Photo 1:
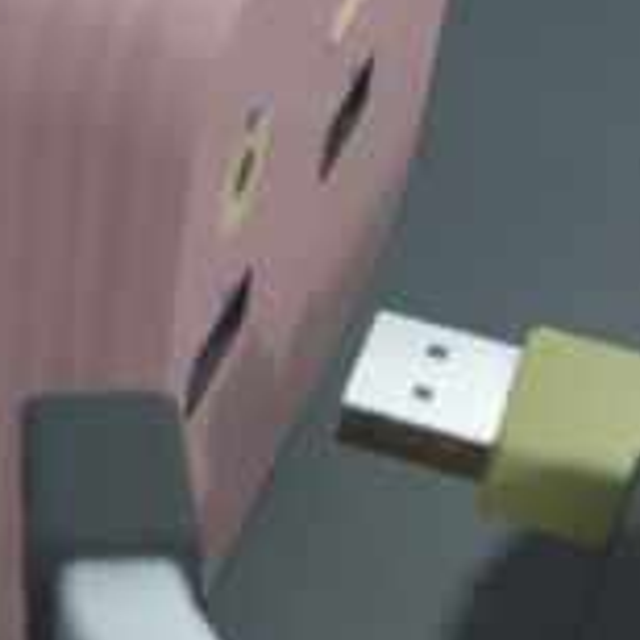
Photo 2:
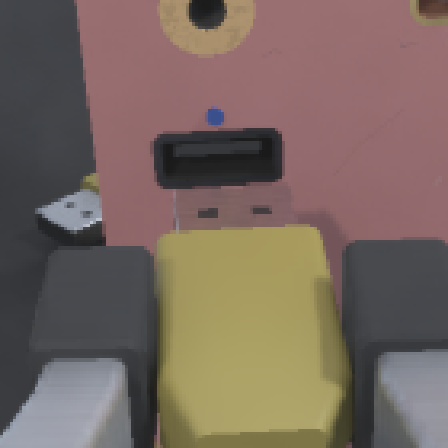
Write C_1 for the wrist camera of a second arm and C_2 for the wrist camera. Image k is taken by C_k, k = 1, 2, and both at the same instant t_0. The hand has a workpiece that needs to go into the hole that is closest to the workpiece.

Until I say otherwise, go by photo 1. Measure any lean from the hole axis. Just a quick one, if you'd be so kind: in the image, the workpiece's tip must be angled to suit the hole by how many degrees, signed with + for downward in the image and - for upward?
-2°
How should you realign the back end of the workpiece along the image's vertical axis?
Tilt it down
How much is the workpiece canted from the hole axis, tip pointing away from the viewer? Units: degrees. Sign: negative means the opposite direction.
-2
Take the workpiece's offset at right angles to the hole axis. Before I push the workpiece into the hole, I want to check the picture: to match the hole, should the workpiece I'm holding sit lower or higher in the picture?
lower
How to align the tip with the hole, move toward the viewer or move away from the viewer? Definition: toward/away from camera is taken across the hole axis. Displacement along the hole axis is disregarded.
Toward
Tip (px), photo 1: [354, 373]
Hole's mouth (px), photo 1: [219, 342]
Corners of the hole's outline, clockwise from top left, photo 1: [248, 274], [241, 318], [188, 411], [194, 367]
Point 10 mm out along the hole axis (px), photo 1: [337, 380]
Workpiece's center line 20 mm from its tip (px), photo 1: [606, 445]
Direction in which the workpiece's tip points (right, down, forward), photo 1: [-0.92, -0.28, 0.26]
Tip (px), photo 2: [232, 205]
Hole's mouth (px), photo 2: [218, 158]
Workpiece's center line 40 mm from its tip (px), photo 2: [260, 442]
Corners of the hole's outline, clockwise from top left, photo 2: [160, 142], [272, 135], [274, 174], [164, 181]
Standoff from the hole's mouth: 11.0 mm
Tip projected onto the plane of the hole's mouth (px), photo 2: [232, 158]
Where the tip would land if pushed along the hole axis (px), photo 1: [225, 331]
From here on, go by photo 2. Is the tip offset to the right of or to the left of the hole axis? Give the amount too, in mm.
Right, 1.5 mm
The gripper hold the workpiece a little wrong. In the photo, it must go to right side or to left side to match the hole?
Left side
